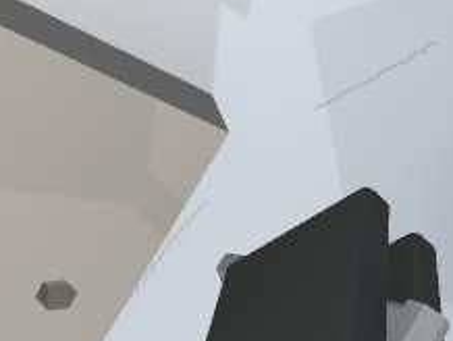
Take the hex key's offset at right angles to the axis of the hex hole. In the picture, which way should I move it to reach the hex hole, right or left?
left
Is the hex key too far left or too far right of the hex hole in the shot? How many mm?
Right, 23 mm
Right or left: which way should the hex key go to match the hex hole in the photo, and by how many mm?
Left, 23 mm
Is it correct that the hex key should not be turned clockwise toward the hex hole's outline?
Yes
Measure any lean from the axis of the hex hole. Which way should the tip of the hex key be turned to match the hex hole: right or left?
Right
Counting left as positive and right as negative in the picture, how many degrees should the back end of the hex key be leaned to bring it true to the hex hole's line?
18°
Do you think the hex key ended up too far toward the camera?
Yes
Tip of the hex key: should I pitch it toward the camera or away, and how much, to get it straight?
Toward, 23°
